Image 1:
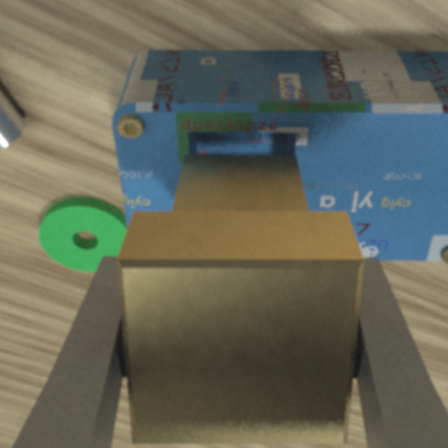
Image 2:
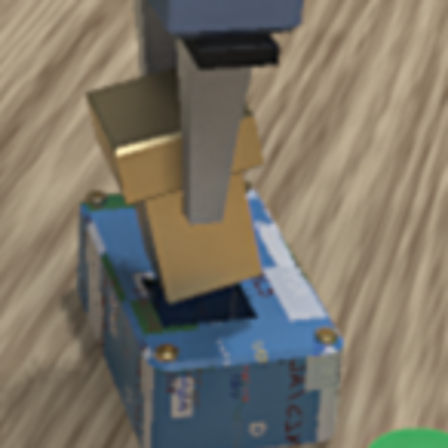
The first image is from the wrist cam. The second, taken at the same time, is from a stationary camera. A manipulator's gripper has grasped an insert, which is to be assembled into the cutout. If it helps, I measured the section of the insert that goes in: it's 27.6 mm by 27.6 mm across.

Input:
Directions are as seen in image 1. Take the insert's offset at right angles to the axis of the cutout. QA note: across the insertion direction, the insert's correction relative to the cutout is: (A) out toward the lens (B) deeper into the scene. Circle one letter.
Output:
A
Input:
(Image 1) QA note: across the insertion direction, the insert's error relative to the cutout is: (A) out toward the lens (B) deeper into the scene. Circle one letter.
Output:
B
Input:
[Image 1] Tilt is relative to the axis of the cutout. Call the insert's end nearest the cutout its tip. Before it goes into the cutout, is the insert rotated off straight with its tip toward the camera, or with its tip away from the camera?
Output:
It's rotated with its tip away from the camera.
